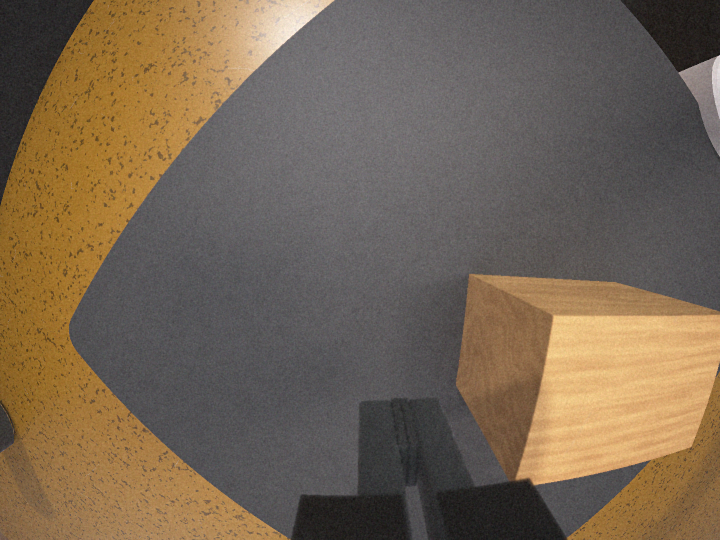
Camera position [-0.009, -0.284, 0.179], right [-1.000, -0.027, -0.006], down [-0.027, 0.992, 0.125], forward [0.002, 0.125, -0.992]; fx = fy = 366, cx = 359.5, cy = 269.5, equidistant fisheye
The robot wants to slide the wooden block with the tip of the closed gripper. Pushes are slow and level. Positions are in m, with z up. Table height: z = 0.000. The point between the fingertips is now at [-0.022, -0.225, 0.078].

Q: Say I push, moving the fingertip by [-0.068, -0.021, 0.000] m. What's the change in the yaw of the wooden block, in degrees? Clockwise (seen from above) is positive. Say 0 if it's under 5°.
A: 15

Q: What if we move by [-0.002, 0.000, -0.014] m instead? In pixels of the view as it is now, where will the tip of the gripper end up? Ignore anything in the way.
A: [400, 396]

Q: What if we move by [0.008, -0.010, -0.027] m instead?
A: [373, 355]

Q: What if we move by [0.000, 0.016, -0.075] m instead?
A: [383, 370]
